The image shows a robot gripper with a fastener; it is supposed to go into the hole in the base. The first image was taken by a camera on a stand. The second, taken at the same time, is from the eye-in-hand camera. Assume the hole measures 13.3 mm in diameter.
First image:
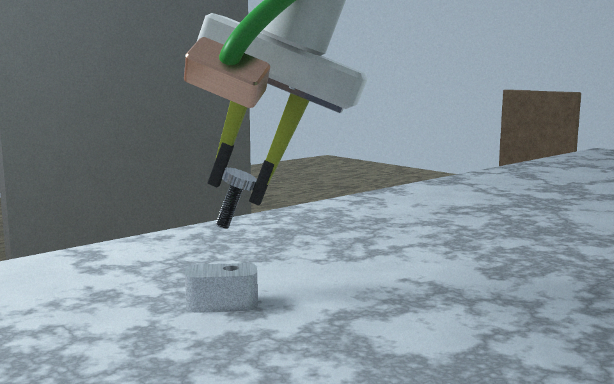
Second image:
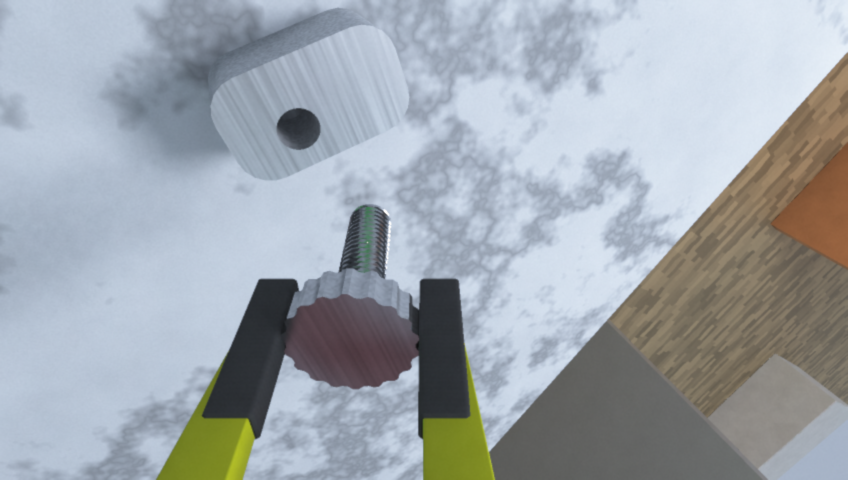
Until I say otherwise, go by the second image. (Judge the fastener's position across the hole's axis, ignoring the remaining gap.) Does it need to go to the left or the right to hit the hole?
left
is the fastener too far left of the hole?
no
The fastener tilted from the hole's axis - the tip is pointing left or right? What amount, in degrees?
20 deg right
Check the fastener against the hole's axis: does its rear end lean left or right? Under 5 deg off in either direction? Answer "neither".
Left
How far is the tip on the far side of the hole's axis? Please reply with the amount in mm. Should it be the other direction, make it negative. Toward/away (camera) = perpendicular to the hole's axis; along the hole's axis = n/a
21.1
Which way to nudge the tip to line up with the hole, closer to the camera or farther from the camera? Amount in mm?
21.1 mm closer
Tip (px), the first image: (221, 226)
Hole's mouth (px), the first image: (231, 268)
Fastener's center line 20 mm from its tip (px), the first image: (230, 204)
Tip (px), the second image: (370, 220)
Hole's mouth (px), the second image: (298, 129)
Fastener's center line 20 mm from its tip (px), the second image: (363, 263)
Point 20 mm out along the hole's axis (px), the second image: (311, 155)
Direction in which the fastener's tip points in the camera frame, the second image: [0.00, -0.59, 0.81]
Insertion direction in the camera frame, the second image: [-0.36, -0.53, 0.77]
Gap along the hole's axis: 30.0 mm
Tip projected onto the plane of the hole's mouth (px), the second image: (345, 175)
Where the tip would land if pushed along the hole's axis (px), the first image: (222, 260)
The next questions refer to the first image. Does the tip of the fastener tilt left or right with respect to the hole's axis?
Left
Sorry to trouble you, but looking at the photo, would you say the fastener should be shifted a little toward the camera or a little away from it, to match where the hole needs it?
toward
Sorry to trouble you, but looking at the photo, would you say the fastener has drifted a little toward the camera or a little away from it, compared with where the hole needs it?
away
